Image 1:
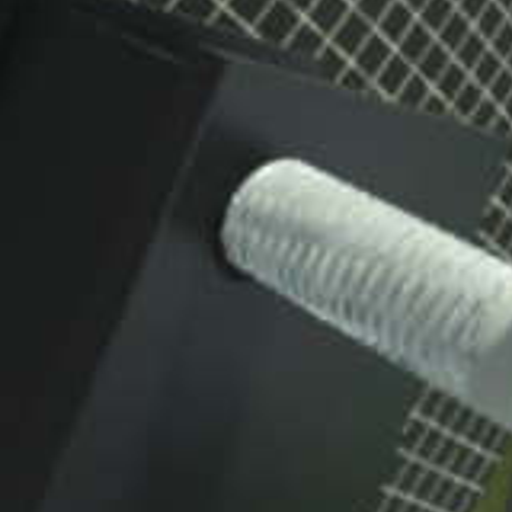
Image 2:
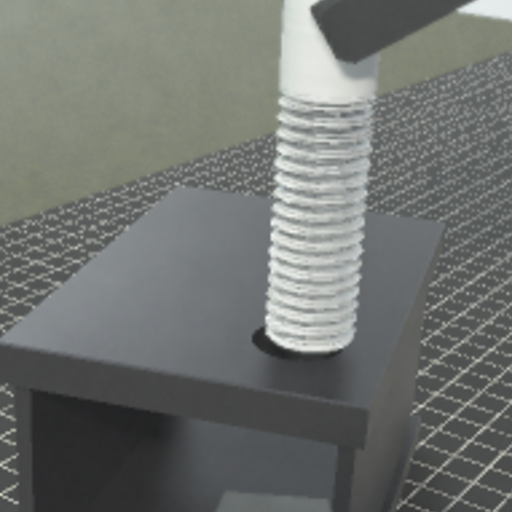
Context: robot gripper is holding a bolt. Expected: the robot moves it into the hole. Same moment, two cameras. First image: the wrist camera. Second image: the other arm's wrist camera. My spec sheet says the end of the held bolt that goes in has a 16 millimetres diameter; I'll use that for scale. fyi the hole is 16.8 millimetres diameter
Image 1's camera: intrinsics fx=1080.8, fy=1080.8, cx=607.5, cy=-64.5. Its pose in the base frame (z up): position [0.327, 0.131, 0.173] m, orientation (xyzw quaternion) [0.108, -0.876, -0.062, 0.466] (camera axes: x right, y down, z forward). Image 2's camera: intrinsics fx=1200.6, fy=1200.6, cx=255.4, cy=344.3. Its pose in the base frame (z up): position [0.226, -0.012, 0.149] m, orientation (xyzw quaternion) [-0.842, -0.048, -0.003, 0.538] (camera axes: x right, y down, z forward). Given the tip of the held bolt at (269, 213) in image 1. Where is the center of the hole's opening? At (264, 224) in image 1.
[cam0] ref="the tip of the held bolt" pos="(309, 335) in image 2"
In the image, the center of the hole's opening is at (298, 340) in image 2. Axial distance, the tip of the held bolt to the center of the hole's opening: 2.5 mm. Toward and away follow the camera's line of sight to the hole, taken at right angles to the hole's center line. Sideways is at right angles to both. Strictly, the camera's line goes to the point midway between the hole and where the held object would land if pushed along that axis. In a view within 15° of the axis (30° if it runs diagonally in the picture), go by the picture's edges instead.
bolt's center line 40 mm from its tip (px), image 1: (489, 332)
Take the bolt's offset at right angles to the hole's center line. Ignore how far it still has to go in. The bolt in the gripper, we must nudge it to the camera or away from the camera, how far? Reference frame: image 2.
Away from the camera, 3 mm.
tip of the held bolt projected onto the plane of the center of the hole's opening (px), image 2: (308, 348)
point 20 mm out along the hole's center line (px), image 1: (361, 280)
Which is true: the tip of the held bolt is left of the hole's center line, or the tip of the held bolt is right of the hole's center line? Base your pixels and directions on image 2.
right
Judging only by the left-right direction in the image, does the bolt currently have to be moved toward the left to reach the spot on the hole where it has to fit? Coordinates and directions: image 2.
Yes
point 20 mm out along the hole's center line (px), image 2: (306, 235)
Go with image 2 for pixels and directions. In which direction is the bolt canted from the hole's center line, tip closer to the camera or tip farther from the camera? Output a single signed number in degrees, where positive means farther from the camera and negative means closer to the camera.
0
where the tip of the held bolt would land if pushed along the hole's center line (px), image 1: (258, 207)
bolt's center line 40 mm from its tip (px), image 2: (325, 110)
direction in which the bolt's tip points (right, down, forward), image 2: [-0.05, 0.90, 0.43]
